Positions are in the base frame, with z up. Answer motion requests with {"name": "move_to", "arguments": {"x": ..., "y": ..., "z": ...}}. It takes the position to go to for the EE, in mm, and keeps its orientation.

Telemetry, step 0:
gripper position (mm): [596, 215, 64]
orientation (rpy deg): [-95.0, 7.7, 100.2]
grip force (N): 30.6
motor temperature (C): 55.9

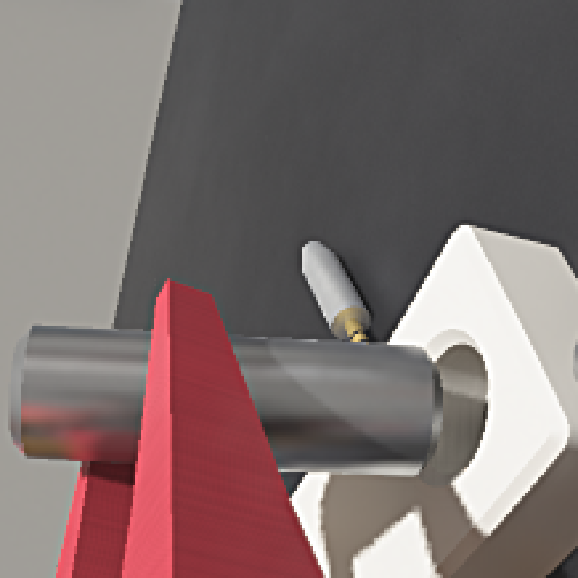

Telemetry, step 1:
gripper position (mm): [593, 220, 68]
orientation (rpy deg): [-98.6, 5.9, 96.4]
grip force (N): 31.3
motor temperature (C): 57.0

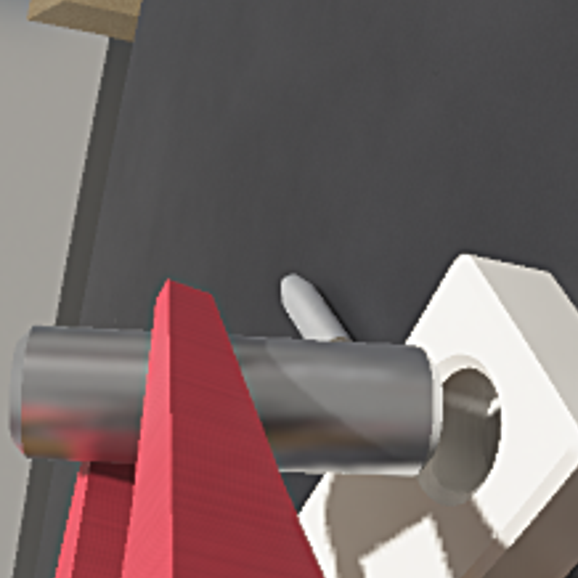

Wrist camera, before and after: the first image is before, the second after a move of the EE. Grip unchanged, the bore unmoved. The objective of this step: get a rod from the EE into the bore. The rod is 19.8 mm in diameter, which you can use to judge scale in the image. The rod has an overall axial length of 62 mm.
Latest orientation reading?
[-98.6, 5.9, 96.4]
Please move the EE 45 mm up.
{"name": "move_to", "arguments": {"x": 593, "y": 220, "z": 113}}
